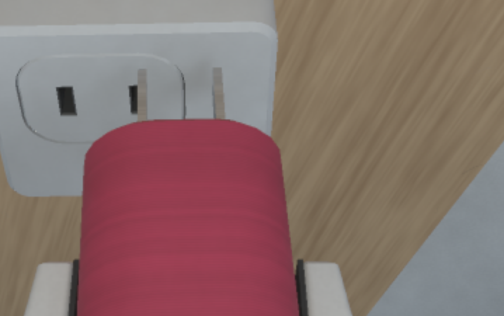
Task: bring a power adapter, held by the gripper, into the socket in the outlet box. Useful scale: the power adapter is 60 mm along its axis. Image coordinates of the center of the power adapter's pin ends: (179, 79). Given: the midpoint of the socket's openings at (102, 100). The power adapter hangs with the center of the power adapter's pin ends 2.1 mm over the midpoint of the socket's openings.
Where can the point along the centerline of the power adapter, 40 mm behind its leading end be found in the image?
(186, 285)
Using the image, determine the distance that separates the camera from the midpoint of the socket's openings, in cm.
17.7 cm
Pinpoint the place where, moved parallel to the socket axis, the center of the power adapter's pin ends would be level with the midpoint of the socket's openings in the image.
(179, 70)
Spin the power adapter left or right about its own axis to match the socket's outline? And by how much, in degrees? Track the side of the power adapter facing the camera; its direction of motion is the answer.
Left, 1°
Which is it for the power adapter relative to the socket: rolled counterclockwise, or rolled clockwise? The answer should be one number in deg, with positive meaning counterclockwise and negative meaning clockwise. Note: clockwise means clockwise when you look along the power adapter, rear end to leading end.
-1
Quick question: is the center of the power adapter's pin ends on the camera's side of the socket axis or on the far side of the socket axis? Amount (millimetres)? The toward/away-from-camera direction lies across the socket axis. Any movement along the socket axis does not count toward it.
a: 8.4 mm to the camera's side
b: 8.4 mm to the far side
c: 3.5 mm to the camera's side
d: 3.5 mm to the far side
a
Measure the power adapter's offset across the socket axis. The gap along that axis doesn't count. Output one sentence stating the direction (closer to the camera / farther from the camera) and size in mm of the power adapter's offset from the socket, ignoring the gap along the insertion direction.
The power adapter is 8.4 mm closer to the camera.
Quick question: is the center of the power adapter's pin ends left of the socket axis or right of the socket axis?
Right
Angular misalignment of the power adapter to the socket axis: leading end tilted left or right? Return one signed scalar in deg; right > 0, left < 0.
-1
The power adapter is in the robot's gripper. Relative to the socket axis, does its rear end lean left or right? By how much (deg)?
Right, 1°
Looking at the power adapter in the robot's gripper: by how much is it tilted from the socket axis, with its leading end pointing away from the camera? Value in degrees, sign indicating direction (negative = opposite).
-2
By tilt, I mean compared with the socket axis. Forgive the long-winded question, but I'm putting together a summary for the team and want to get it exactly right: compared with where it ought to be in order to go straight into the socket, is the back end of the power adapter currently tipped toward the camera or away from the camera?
Away
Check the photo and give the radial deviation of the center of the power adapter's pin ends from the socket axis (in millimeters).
15.7 mm
